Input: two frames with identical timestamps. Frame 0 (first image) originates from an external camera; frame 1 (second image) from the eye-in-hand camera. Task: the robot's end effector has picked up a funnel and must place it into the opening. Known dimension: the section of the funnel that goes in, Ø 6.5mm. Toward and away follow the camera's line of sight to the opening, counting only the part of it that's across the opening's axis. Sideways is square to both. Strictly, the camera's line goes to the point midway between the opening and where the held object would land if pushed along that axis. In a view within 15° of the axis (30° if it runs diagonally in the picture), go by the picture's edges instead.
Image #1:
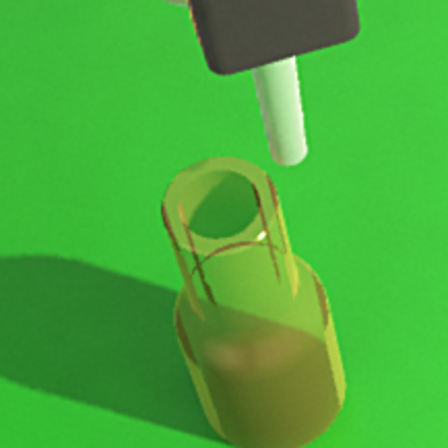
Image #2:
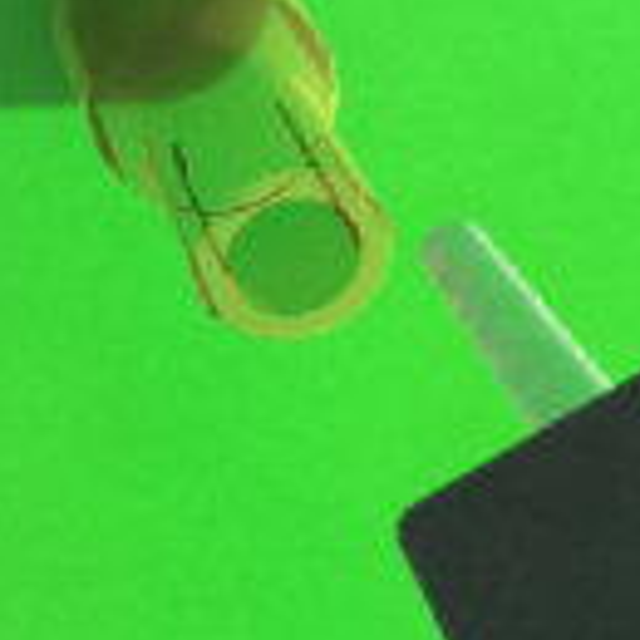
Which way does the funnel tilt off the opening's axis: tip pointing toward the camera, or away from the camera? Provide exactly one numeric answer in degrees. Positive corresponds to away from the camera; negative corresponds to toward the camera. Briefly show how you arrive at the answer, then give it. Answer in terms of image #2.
If it were straight, the funnel would be seen about 35° from end-on
It's seen about 35° from end-on
Its rear end leans 35 - 35 = 0°
Answer: 0

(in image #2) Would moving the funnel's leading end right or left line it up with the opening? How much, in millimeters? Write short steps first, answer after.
Tip at (453, 249), opening at (293, 258)
Gap along the axis ≈ 9.7 mm
Pushed straight in, it lands at (415, 193)
Its miss has a component of 138.7 px right
Scale that way ≈ 11.84 px/mm
Offset = 138.7 / 11.84 = 11.7 mm
Answer: 11.7 mm left
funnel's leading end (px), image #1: (288, 150)
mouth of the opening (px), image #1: (219, 204)
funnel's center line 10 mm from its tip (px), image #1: (280, 108)
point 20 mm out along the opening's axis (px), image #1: (195, 124)
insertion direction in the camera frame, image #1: [0.01, 0.39, 0.92]
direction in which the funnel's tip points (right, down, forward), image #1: [-0.02, 0.40, 0.92]
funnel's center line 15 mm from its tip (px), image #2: (524, 344)
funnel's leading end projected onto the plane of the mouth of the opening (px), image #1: (296, 188)
